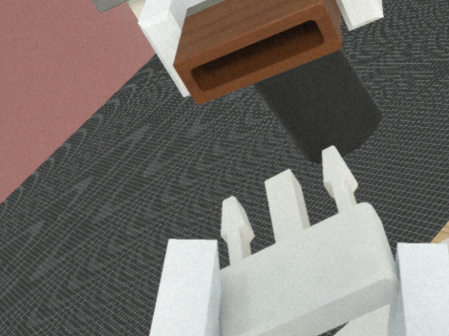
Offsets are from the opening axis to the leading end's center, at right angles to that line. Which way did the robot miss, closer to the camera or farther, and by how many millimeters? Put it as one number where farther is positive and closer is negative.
+14.6 mm

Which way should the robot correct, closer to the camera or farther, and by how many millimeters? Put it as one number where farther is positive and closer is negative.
-14.6 mm

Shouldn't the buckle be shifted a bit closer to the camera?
Yes

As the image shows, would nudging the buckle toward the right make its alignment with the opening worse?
Yes

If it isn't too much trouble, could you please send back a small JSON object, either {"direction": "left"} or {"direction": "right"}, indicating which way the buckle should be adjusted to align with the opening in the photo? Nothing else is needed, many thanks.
{"direction": "left"}

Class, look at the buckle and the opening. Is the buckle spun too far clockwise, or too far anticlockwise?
anticlockwise

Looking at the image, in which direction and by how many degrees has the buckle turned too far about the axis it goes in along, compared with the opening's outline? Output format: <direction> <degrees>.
counterclockwise 3

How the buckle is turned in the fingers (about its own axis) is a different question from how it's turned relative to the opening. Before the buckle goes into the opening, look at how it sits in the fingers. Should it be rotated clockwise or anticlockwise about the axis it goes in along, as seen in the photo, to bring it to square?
It should be rotated clockwise.

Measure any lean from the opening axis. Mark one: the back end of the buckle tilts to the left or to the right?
right

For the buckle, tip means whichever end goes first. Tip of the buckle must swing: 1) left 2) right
2

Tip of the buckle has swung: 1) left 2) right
1
